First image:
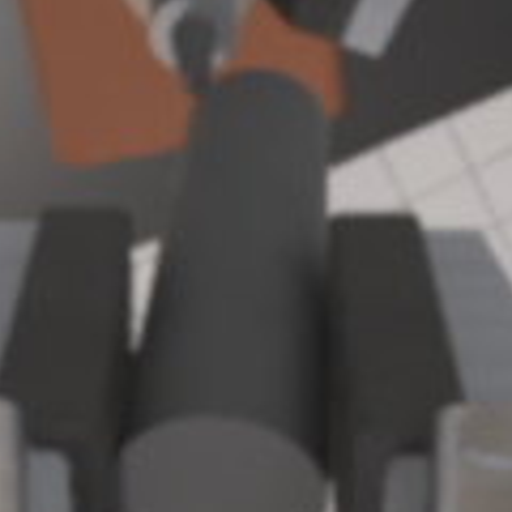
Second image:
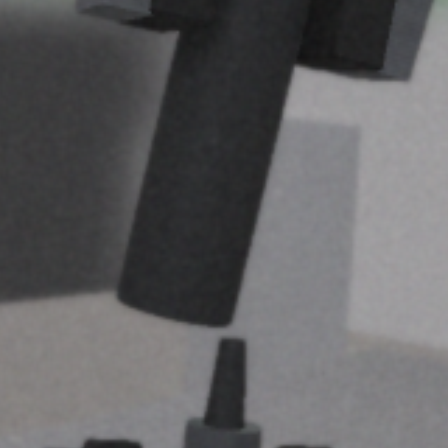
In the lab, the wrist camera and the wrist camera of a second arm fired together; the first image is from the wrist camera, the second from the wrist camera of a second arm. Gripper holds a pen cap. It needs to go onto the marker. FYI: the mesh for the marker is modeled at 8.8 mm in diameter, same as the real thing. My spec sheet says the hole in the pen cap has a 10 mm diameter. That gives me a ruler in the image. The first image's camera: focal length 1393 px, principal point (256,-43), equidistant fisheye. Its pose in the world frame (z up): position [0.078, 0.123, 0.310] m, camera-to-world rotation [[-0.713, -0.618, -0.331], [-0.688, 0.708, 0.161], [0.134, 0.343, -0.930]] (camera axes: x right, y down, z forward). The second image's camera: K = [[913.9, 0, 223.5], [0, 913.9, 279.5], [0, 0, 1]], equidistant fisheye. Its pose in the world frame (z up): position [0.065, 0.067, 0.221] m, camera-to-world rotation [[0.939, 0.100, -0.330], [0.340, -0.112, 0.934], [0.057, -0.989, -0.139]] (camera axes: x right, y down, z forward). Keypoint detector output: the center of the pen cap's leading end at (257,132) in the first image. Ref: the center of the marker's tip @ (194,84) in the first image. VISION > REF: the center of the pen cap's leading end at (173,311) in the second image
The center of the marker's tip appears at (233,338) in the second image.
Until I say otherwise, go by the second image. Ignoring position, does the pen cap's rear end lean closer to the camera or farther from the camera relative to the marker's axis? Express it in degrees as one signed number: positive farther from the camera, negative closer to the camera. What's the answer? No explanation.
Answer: -3
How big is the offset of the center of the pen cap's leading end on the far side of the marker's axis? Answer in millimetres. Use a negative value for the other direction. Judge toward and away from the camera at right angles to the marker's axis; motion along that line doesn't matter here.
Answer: +1.3
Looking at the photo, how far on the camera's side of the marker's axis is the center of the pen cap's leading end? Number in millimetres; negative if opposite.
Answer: -1.3
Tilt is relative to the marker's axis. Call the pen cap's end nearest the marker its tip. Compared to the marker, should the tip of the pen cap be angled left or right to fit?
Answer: Right.
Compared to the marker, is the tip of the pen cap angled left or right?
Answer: Left.
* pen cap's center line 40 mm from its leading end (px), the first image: (226,413)
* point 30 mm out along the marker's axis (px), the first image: (202,303)
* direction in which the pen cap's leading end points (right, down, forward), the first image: [0.05, -0.31, 0.95]
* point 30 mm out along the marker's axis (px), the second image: (261,47)
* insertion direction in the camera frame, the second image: [-0.10, 0.99, 0.04]
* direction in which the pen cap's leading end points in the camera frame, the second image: [-0.24, 0.97, 0.09]
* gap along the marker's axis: 2.0 mm
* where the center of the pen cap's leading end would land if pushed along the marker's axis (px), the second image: (171,331)
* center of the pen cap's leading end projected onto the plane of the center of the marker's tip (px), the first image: (255,120)
